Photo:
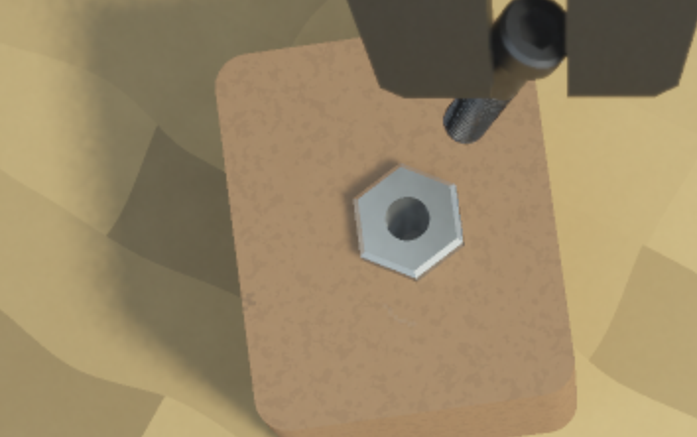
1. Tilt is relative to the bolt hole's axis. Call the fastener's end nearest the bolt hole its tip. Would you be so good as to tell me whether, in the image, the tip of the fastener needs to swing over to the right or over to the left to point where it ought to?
It needs to swing 20° over to the right.
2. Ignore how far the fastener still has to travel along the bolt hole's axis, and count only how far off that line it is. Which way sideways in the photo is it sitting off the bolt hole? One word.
right
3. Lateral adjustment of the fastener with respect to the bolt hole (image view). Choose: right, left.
Left
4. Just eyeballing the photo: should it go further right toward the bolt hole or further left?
It should go further left.
